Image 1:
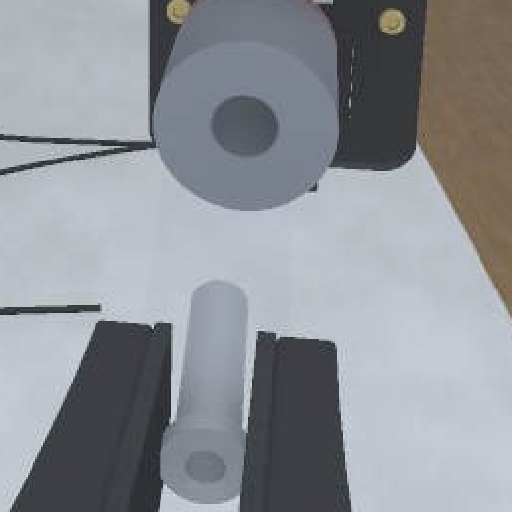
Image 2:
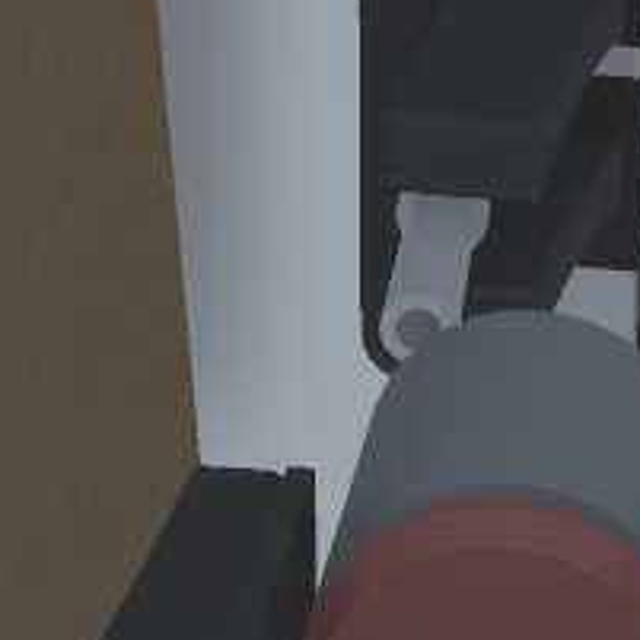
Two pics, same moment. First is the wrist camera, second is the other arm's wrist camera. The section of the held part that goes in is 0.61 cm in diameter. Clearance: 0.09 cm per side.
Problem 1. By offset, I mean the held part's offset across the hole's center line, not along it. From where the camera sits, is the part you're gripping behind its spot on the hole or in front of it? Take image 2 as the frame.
Behind
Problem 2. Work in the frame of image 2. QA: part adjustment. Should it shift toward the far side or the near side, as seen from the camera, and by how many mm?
Near side, 2.9 mm
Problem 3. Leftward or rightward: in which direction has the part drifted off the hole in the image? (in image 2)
Leftward
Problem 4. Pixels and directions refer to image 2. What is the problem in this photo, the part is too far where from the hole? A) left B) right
A
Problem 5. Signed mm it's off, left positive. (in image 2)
10.1 mm
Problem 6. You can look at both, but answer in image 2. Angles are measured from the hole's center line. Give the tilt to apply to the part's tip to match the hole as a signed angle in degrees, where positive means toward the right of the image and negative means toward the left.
-2°
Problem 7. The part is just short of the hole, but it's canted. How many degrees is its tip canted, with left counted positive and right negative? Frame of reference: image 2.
-2°
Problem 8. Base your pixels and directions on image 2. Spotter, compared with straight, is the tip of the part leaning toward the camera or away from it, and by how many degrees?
Away from the camera, 2°
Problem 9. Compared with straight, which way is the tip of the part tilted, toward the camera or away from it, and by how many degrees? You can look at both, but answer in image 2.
Away from the camera, 2°
